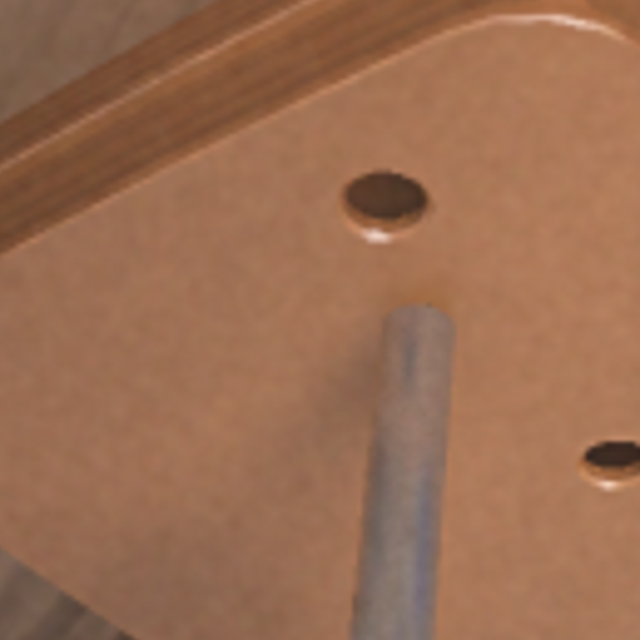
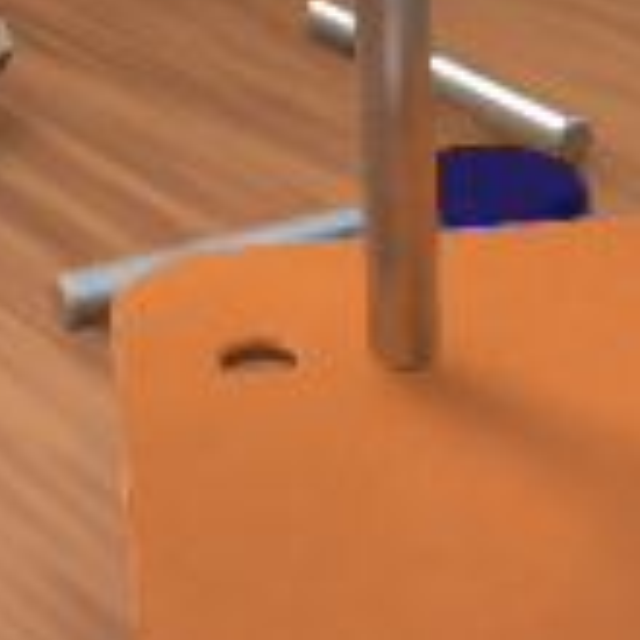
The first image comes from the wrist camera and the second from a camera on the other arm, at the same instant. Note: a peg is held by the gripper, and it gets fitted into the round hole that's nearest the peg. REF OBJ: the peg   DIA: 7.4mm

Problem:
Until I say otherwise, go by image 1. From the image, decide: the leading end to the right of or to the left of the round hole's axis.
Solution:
Right
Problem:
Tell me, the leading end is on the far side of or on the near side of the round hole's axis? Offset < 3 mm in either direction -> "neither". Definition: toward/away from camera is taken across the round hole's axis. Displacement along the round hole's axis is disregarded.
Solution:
Far side
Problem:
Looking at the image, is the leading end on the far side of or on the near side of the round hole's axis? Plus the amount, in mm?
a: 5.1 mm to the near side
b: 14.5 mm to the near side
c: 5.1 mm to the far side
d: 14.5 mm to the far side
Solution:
d
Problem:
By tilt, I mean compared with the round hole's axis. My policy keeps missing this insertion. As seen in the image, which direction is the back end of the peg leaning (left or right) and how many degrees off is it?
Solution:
Left, 2 degrees
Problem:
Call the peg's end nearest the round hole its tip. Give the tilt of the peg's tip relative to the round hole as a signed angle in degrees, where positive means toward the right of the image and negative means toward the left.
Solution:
+2°
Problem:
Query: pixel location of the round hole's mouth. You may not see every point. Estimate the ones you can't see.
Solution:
(384, 207)
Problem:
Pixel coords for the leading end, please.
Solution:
(419, 324)
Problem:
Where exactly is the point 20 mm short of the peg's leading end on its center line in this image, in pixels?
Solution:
(404, 493)
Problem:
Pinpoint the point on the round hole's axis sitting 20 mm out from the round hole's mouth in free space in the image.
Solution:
(373, 376)
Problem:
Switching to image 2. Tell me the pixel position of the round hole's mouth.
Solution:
(258, 356)
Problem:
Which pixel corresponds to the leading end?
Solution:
(405, 355)
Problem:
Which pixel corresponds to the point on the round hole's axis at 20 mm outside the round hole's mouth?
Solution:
(248, 170)
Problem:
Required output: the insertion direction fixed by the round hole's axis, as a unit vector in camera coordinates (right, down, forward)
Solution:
[0.05, 0.93, 0.36]
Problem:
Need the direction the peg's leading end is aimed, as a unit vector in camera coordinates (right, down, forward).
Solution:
[0.06, 0.92, 0.40]
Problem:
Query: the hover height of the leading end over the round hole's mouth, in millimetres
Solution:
1.2
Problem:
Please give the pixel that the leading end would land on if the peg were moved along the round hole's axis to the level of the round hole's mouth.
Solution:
(405, 366)
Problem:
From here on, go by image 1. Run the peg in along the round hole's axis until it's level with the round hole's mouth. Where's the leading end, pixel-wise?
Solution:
(419, 315)
